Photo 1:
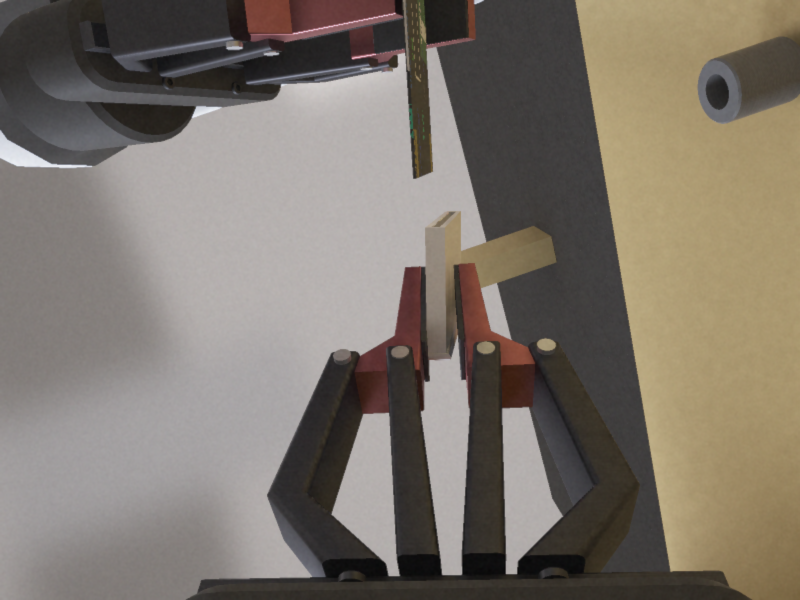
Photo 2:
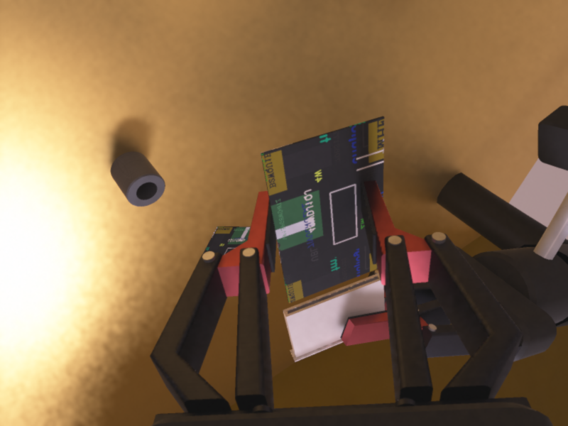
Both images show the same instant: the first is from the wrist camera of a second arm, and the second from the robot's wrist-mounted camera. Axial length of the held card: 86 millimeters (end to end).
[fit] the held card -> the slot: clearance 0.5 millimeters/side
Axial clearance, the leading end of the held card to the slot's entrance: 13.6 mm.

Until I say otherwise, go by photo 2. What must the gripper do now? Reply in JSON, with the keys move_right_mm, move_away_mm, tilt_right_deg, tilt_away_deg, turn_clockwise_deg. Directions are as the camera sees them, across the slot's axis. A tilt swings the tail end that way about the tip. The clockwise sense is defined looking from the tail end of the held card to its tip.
{"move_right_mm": -2.1, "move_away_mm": 6.1, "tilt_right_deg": -2, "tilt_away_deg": 2, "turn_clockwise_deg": 2}
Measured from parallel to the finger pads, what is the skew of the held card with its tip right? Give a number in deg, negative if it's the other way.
0
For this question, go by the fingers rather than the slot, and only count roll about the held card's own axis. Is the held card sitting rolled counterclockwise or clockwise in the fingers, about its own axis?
Counterclockwise
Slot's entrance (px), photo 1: (445, 218)
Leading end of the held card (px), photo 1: (424, 175)
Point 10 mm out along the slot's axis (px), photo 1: (445, 186)
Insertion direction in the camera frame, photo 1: [0.03, 0.97, 0.22]
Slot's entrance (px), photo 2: (333, 294)
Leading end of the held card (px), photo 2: (336, 284)
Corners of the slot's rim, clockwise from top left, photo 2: (287, 310), (376, 276), (378, 278), (288, 313)
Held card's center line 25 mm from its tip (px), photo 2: (333, 248)
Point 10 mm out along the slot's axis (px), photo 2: (331, 281)
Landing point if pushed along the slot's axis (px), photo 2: (338, 302)
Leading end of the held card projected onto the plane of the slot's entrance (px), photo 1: (425, 218)
